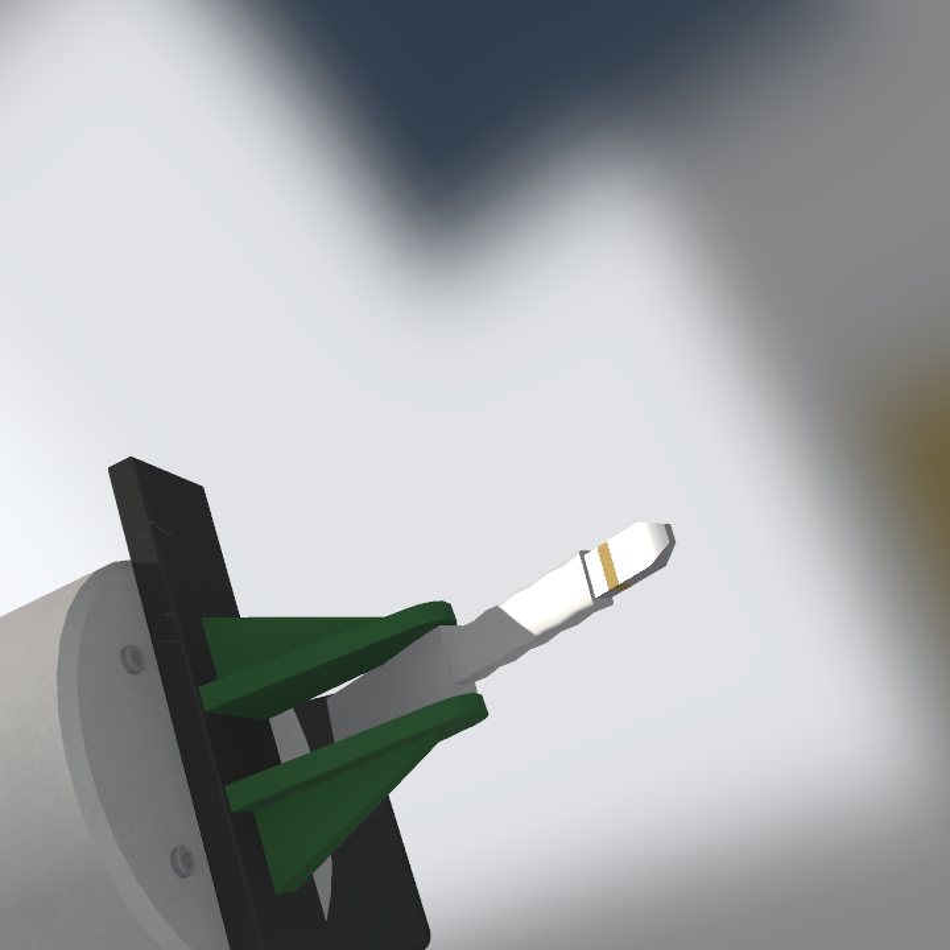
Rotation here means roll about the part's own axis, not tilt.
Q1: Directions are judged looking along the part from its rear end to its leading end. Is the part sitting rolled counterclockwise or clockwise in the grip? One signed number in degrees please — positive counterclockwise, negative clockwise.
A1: 6
